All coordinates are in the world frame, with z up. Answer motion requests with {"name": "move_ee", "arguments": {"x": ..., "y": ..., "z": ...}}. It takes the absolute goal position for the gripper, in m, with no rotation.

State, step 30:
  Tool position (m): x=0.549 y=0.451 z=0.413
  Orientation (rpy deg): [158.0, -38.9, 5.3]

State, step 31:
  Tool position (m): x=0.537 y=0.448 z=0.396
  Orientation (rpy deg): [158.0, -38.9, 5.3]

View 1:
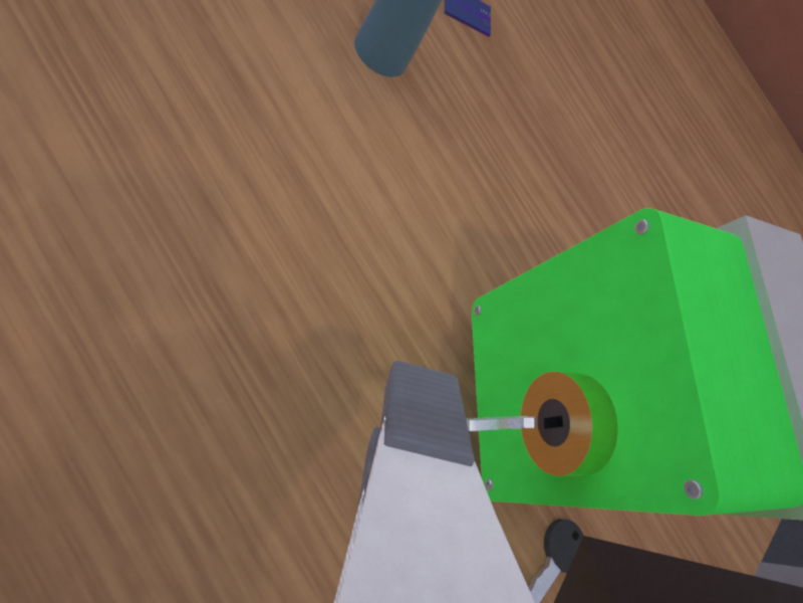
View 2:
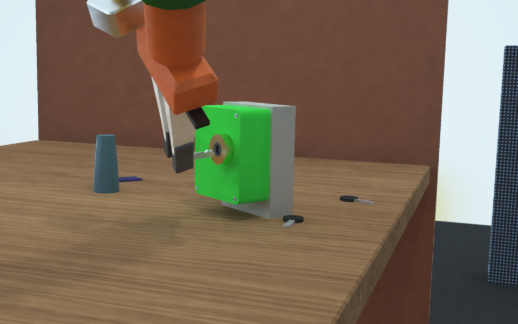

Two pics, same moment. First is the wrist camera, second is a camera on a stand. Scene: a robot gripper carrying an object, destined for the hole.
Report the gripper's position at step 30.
x=0.549 y=0.451 z=0.413

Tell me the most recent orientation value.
[158.0, -38.9, 5.3]

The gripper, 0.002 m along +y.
{"name": "move_ee", "arguments": {"x": 0.537, "y": 0.450, "z": 0.396}}
